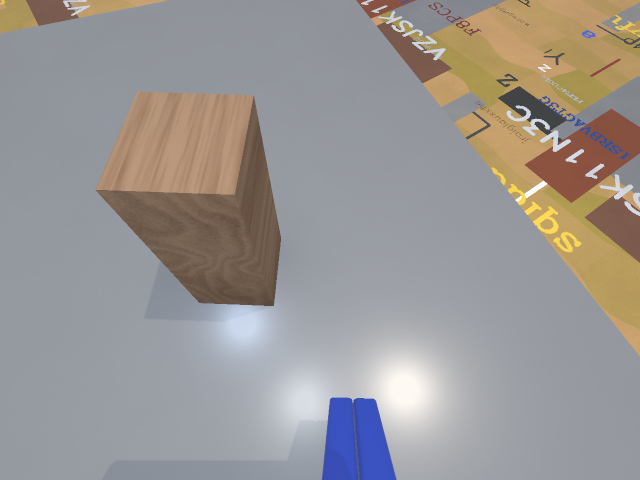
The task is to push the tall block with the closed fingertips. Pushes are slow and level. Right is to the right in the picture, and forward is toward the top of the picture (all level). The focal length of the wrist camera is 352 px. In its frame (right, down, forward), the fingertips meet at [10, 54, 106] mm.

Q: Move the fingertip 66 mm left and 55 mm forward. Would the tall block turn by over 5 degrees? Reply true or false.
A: true

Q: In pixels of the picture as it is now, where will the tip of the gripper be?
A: [170, 253]
